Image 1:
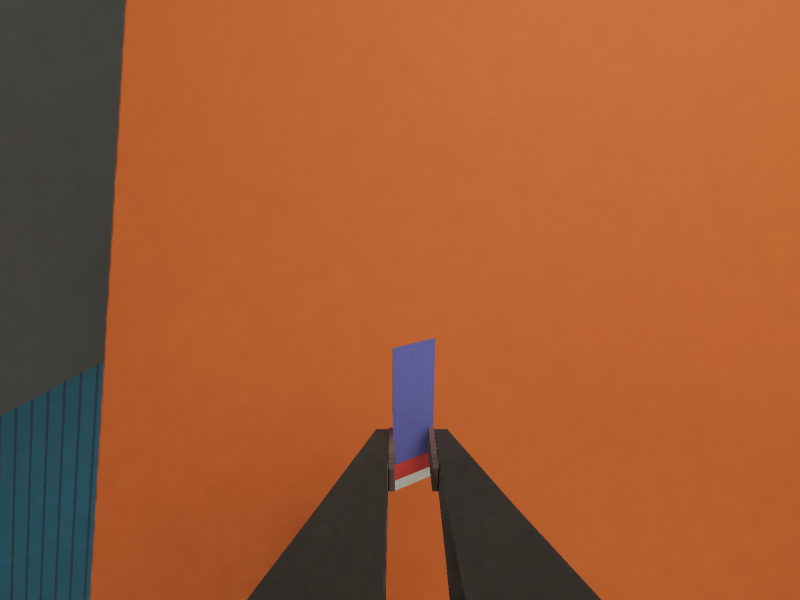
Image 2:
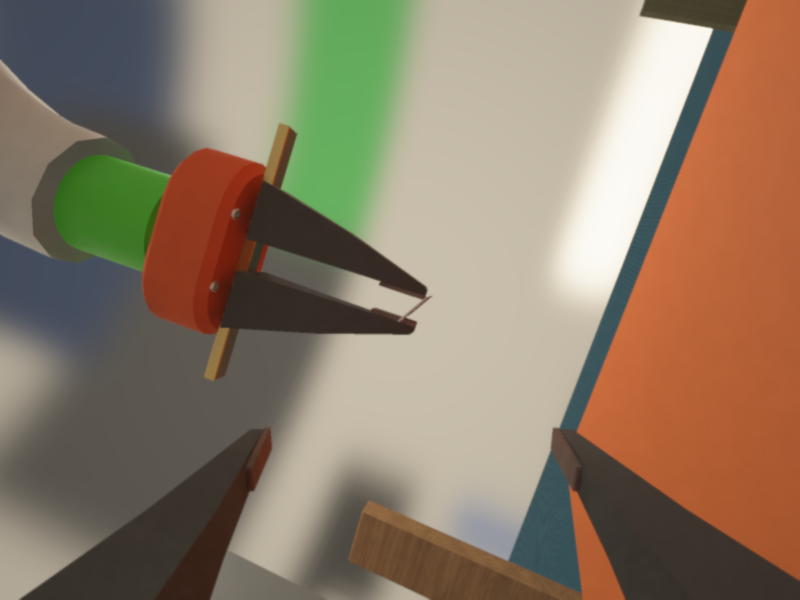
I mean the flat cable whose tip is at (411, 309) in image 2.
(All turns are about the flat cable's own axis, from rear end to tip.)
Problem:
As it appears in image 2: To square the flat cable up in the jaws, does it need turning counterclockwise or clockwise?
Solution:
Counterclockwise

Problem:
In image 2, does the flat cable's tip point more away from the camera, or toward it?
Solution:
Toward

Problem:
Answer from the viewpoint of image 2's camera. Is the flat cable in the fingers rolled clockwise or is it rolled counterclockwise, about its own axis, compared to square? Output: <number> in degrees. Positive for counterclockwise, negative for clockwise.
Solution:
-32

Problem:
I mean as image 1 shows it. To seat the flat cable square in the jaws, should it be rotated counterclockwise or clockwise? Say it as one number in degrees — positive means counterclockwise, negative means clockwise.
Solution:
-32

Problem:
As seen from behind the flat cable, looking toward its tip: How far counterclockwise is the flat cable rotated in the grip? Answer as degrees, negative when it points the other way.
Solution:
+32
